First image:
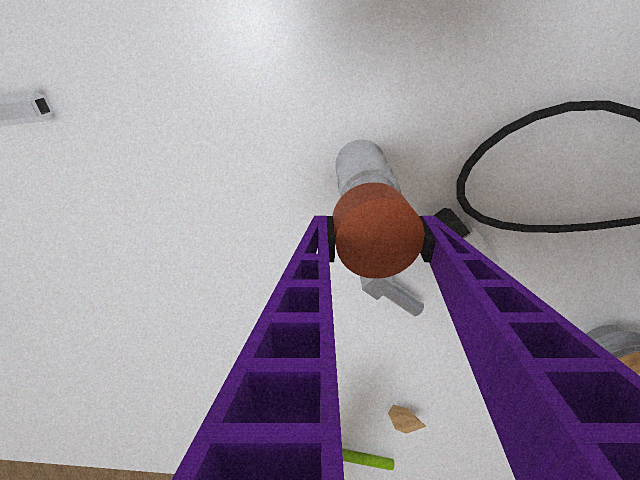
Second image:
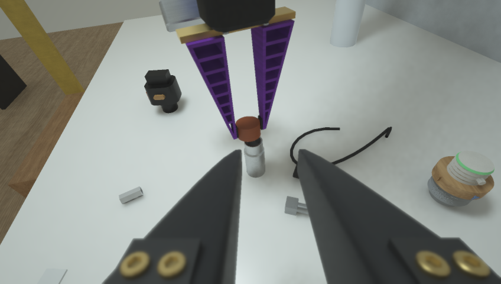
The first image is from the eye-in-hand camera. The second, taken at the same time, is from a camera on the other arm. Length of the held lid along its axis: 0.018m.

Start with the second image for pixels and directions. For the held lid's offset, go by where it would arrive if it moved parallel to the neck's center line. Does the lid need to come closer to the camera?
Yes.
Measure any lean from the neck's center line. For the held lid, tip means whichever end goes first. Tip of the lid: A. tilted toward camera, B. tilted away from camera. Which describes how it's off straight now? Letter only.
A
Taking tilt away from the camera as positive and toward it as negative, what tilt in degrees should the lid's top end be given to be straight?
-7°
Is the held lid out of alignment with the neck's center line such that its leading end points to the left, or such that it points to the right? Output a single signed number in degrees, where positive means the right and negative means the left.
1
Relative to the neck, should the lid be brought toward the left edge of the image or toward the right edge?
It should be brought toward the right edge.
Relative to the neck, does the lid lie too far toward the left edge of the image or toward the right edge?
It lies too far toward the left edge.
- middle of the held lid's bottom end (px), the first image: [370, 219]
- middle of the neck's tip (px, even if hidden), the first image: [376, 216]
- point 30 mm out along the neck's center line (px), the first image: [389, 260]
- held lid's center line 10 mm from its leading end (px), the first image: [375, 230]
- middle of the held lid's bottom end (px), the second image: [249, 134]
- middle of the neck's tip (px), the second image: [253, 140]
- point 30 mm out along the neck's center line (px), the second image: [251, 122]
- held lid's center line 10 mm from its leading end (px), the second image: [248, 128]
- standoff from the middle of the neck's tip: 0.87 cm
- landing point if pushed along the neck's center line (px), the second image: [249, 139]
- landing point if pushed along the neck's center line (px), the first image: [367, 209]
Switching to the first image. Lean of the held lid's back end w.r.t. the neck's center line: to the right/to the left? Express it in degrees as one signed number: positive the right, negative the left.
4
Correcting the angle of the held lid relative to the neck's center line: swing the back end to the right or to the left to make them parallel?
left
